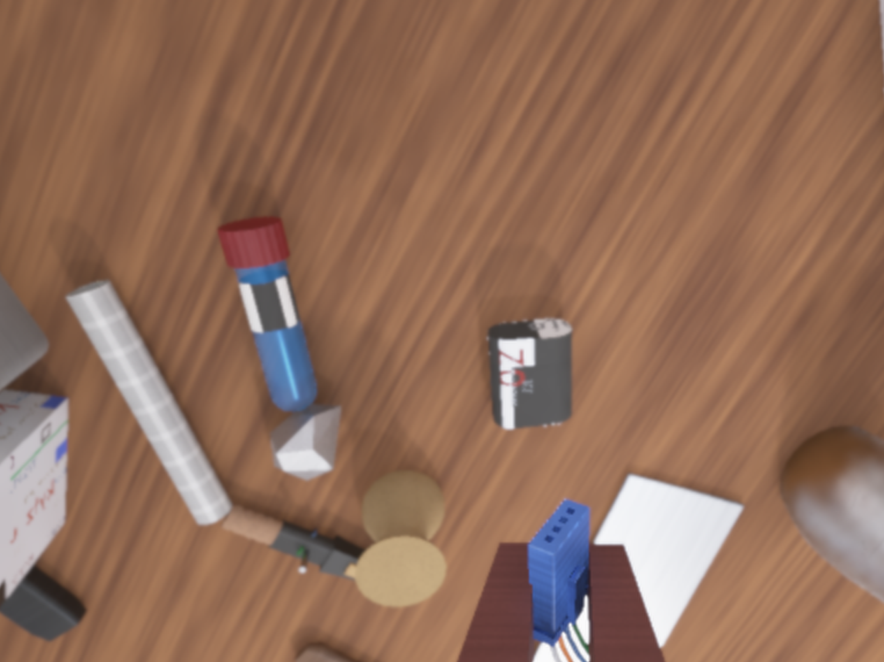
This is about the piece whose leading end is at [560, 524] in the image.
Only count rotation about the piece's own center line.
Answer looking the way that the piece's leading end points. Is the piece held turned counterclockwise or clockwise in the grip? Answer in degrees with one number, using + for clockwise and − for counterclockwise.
-28

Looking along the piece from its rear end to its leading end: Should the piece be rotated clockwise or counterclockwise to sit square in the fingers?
Clockwise

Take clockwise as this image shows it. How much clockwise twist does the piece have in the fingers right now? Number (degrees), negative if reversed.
28

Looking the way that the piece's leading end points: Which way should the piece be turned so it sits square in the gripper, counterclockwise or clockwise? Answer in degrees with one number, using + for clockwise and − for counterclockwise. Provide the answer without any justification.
28
